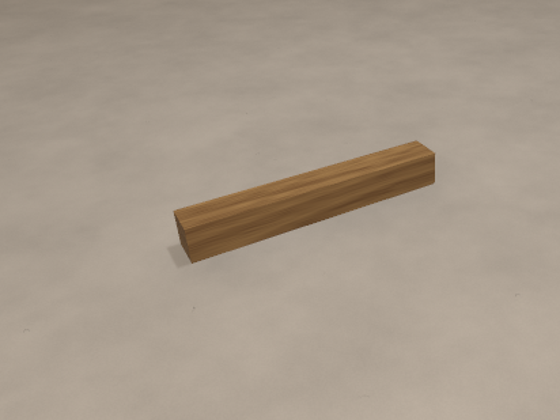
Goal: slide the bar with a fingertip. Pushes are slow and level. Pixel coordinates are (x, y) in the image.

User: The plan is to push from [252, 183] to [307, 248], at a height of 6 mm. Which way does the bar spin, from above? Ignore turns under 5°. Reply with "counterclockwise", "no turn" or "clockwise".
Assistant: counterclockwise
